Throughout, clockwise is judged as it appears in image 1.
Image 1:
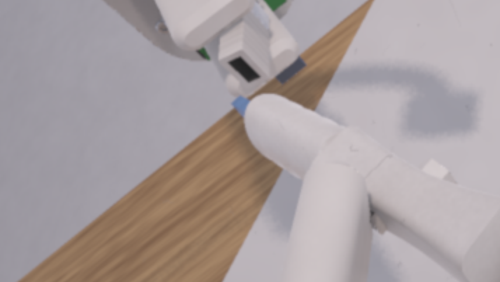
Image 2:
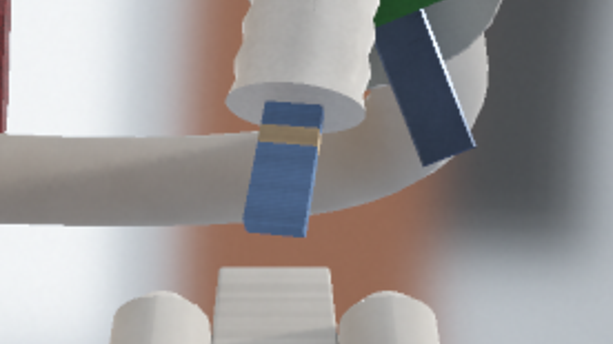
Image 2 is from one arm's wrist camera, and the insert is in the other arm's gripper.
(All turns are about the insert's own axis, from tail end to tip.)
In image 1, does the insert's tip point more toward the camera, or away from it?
Away

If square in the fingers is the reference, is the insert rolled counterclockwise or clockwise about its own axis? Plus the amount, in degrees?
Counterclockwise, 35.8°

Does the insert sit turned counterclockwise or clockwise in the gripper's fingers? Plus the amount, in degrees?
Counterclockwise, 35.8°
